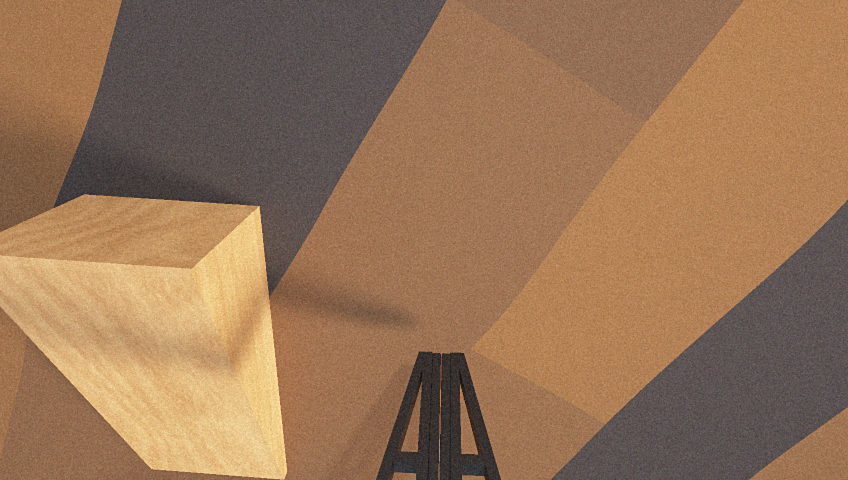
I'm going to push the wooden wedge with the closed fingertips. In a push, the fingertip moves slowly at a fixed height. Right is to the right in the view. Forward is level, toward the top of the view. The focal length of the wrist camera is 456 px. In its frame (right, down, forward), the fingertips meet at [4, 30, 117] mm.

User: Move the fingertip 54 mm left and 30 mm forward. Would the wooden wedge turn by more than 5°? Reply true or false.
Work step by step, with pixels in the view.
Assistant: The push goes from [441, 357] to [211, 248].
In the view, it goes mostly left.
The center of mass is at [171, 340]. Projected to the push's height, it's at [177, 333].
The push's line passes above the center of mass.
Pushing left, above the center of mass, turns it counterclockwise.
Answer: true

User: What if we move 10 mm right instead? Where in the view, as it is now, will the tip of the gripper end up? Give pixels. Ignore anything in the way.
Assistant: [479, 358]

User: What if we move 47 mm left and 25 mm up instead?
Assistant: [215, 428]

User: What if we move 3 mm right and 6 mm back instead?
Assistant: [451, 377]

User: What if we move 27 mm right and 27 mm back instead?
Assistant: [536, 438]

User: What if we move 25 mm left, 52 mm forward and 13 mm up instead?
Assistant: [309, 170]

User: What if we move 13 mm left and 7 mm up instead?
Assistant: [389, 373]
